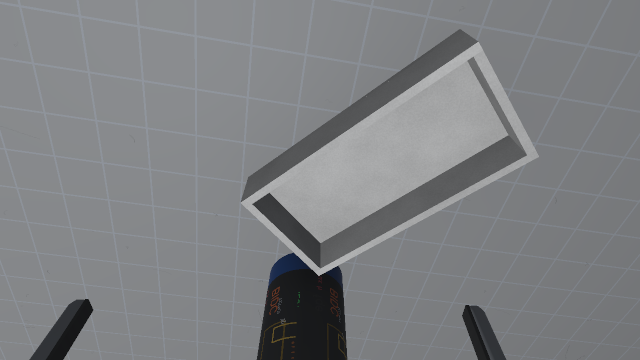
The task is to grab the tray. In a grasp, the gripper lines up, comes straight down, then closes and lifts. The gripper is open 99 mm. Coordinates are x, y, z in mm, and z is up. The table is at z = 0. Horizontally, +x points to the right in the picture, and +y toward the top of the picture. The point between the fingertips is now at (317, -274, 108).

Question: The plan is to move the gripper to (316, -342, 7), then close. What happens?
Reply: It slips out as the fingers close.

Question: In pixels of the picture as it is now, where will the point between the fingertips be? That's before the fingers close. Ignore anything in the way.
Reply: (299, 245)

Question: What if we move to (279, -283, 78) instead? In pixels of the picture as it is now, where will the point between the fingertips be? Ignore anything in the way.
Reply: (177, 253)

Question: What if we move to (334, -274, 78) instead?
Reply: (338, 233)

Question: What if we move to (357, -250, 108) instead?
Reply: (445, 239)

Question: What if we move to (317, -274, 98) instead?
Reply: (281, 278)

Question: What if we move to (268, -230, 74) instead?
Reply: (106, 102)

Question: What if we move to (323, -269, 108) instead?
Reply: (300, 295)

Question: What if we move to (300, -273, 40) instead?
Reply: (254, 172)
